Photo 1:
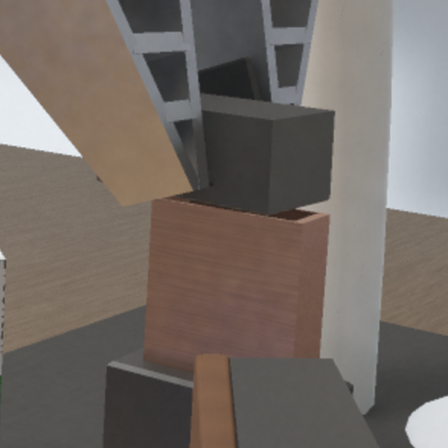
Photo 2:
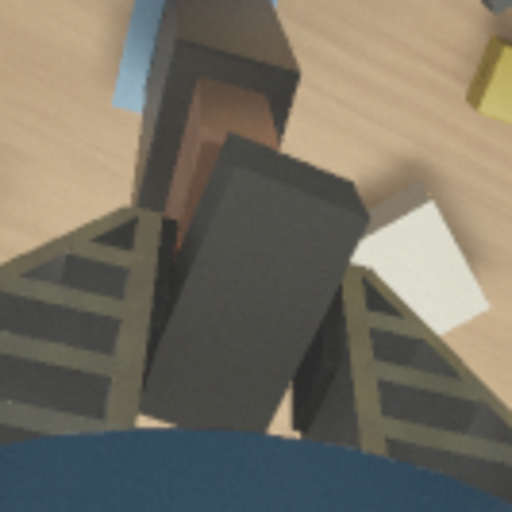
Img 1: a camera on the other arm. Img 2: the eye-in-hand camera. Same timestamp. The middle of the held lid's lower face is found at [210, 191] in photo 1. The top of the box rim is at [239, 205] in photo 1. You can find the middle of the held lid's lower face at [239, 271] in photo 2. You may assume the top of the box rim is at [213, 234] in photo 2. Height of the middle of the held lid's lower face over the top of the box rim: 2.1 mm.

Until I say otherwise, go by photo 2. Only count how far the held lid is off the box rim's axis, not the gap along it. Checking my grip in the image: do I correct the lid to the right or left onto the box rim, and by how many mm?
Left, 2.4 mm
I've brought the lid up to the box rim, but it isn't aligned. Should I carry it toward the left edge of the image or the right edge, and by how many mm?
The left edge, 2.4 mm
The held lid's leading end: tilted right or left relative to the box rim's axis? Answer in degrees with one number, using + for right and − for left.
-1
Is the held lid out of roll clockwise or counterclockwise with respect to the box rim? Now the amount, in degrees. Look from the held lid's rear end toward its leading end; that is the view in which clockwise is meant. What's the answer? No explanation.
8° clockwise
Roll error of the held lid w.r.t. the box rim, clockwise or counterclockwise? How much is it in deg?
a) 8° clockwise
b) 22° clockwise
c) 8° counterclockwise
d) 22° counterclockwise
a
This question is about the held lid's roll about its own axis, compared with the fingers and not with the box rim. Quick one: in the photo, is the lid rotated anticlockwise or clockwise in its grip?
It's rotated clockwise in its grip.
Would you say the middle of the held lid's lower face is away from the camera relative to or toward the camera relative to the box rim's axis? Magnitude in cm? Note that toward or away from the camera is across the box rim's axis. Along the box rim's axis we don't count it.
0.38 cm away
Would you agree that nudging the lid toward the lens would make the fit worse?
No
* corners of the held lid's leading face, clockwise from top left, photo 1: [96, 181], [162, 169], [329, 200], [267, 216]
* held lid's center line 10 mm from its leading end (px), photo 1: [213, 118]
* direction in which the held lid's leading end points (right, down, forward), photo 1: [-0.03, 0.99, 0.14]
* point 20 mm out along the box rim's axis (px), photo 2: [218, 308]
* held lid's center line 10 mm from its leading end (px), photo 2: [245, 309]
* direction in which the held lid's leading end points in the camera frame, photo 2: [-0.13, -0.46, 0.88]
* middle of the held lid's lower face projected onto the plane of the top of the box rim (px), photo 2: [238, 264]
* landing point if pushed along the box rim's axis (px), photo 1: [209, 206]
